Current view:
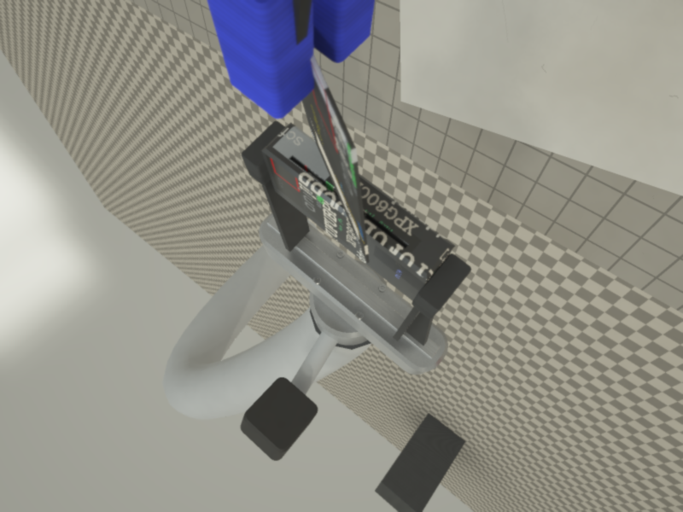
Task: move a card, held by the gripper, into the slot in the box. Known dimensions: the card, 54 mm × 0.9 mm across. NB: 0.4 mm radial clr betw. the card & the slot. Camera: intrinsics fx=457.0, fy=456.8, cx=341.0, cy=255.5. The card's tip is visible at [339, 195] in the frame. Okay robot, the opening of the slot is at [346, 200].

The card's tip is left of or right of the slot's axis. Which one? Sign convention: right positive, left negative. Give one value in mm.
-2.6

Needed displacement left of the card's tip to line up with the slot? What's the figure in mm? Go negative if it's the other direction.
-2.6

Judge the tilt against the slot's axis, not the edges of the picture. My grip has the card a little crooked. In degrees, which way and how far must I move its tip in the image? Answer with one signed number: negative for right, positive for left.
4.2°

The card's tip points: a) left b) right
b

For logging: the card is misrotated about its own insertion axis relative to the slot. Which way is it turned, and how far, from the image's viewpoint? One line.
clockwise 28.0 degrees

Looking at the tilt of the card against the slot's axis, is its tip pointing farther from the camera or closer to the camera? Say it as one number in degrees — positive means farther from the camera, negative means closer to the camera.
4.6

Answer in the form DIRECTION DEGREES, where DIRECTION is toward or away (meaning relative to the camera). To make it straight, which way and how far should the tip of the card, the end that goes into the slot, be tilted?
toward 4.6

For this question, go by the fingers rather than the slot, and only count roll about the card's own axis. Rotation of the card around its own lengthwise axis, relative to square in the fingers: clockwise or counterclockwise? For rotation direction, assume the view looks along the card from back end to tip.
clockwise

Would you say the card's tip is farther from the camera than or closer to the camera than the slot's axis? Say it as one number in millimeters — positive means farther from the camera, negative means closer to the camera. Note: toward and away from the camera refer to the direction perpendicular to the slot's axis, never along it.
1.3

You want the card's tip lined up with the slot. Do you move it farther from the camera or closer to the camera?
closer

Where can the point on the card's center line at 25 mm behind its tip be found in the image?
[331, 165]

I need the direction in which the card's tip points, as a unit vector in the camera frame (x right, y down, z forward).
[0.08, 0.23, 0.97]

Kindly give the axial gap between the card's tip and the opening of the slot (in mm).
1.5

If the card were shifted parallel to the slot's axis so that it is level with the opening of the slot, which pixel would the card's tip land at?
[339, 196]

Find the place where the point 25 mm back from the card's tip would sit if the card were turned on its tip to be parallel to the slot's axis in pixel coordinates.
[337, 159]
